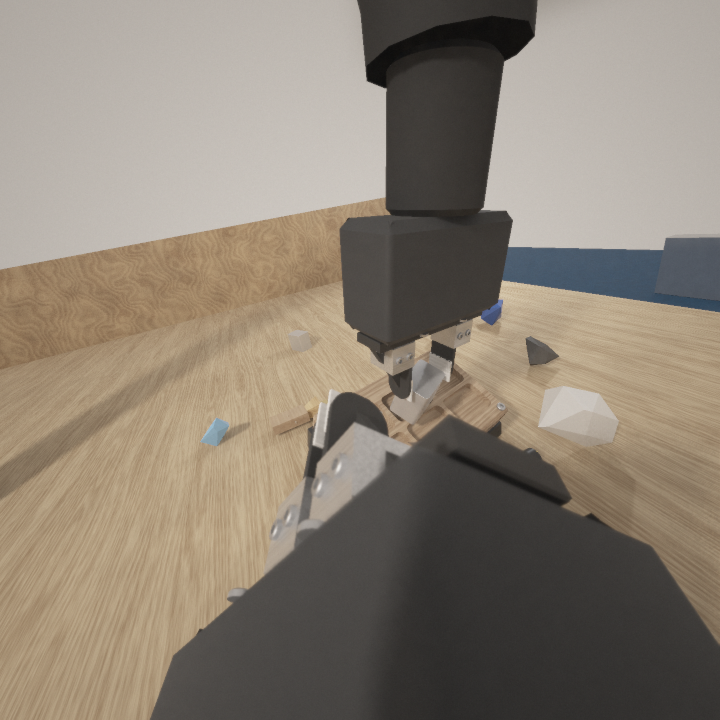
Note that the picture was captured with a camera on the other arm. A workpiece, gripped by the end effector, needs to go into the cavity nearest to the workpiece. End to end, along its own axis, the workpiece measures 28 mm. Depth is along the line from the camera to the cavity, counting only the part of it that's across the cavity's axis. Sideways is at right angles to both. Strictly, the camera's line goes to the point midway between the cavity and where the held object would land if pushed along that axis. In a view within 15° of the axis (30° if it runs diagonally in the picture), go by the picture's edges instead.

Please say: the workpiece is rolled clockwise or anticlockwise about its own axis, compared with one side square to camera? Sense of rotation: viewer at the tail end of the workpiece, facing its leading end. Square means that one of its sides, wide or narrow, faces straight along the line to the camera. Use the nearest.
clockwise
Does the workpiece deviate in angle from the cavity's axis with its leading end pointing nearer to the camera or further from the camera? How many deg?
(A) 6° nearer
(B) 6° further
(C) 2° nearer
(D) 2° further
A
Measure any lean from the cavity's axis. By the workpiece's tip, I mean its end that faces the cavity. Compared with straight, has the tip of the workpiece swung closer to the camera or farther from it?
closer
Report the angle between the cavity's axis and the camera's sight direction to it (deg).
38
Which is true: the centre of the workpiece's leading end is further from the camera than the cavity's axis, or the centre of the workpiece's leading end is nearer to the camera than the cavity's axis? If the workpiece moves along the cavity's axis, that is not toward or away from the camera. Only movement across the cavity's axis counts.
nearer
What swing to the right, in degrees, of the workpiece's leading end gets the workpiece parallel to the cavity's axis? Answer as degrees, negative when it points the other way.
+1
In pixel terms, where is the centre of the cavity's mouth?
[407, 399]
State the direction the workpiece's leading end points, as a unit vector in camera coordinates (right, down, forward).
[-0.20, 0.71, 0.67]
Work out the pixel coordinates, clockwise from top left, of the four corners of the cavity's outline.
[379, 399], [412, 378], [434, 400], [401, 423]
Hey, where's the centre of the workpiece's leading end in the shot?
[411, 403]
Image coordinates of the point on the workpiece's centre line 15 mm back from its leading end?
[417, 390]
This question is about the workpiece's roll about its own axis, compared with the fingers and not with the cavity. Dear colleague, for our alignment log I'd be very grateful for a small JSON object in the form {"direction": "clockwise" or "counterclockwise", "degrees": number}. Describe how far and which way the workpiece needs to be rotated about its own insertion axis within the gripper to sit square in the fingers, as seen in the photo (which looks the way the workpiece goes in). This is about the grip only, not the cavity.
{"direction": "clockwise", "degrees": 20}
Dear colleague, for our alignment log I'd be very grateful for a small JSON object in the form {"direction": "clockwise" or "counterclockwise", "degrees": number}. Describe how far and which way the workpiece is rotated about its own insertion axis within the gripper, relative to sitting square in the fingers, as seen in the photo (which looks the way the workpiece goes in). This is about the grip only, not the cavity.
{"direction": "counterclockwise", "degrees": 20}
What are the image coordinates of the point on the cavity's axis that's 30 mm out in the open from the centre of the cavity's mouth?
[418, 374]
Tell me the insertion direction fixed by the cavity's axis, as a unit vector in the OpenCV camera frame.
[-0.15, 0.66, 0.74]
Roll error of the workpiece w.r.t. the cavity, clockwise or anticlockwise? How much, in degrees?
16° anticlockwise
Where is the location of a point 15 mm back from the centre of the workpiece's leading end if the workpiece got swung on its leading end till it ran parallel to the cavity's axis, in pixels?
[416, 392]
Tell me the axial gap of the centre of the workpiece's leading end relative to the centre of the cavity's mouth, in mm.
1.8
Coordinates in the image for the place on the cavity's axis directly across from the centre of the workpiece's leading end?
[407, 398]
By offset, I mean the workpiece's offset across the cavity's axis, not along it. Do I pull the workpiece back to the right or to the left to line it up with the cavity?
left
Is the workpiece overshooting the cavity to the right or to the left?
right
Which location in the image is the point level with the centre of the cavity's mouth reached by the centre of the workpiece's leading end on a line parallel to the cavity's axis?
[410, 405]
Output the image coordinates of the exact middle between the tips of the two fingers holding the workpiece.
[420, 385]
